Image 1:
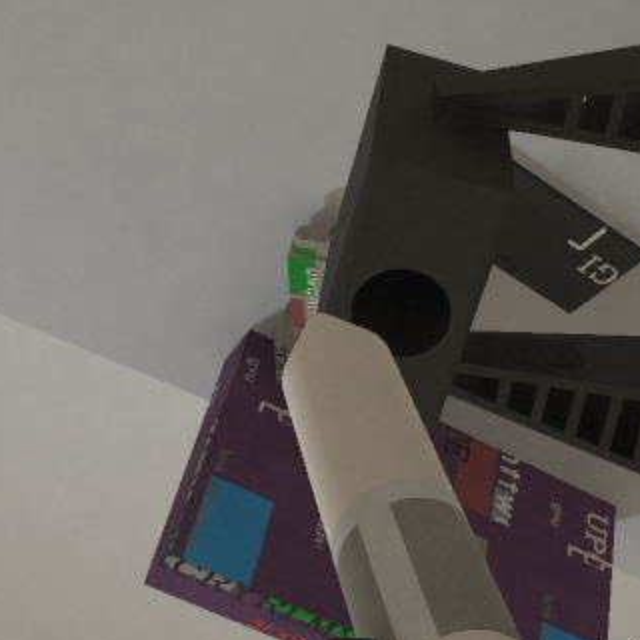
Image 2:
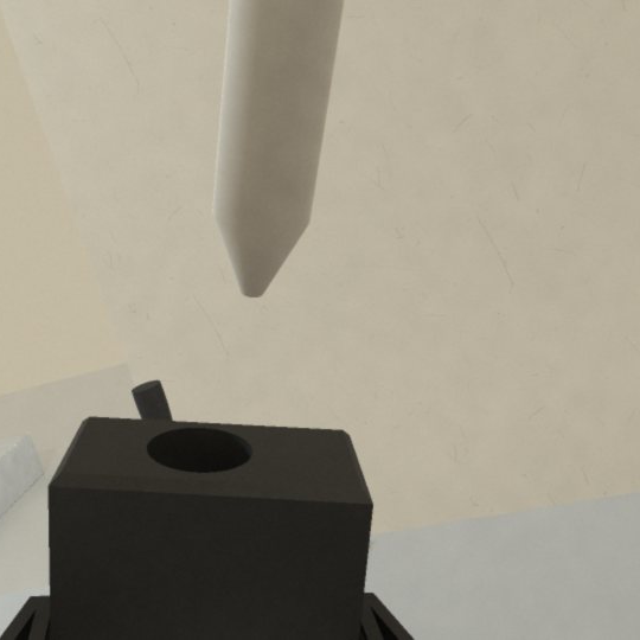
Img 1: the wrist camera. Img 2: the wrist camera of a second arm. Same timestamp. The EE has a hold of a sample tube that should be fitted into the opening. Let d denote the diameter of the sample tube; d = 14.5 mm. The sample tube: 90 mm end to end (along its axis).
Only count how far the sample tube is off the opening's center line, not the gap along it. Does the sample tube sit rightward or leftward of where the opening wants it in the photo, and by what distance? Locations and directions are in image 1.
Leftward, 11.5 mm
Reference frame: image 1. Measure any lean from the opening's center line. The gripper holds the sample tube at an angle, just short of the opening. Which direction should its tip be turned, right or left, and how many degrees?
Right, 16 degrees
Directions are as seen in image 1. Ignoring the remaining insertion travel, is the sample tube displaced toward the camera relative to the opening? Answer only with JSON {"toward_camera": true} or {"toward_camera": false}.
{"toward_camera": true}
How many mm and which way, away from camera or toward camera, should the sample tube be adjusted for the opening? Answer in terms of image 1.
8.5 mm away from the camera.
